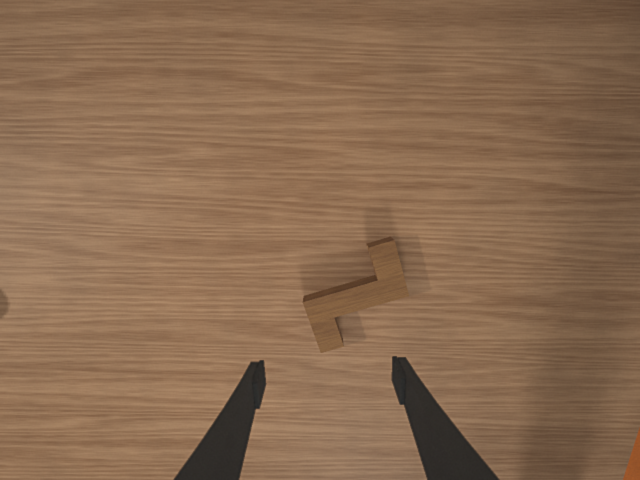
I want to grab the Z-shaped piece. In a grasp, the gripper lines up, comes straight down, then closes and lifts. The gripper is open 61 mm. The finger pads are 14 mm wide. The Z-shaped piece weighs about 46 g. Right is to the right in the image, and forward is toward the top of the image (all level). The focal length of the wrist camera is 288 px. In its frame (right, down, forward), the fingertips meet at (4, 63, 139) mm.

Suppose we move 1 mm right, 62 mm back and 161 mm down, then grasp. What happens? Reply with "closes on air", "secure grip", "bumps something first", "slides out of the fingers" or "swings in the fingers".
secure grip
